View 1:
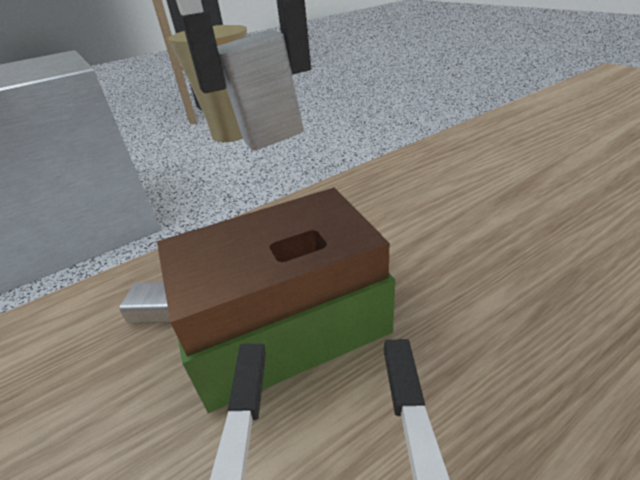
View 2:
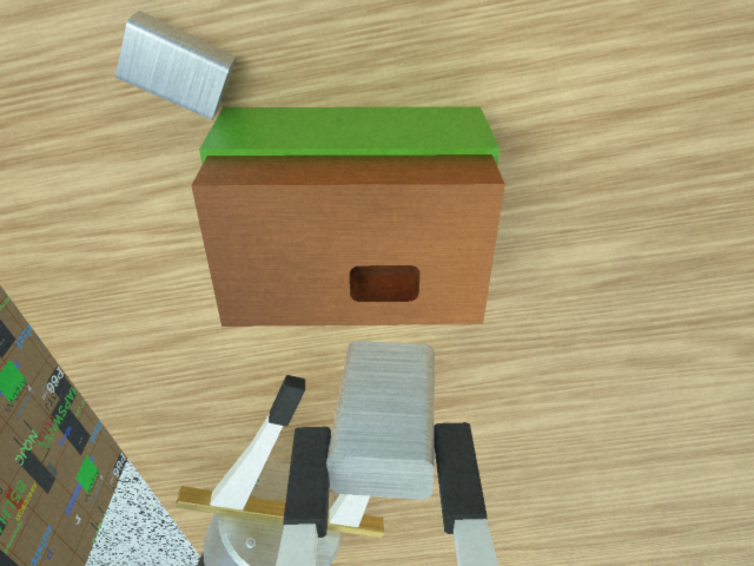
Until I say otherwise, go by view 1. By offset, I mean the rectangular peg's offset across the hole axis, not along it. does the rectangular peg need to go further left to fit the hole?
no
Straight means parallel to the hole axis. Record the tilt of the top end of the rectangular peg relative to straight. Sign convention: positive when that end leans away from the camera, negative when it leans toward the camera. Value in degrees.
-1.5°
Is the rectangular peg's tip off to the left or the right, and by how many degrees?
The right, 5.7°
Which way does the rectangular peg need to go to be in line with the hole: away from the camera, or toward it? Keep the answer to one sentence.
It needs to go toward the camera.
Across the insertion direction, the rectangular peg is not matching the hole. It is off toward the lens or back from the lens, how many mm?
Back from the lens, 12 mm.
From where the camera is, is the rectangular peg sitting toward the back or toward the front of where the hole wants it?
back
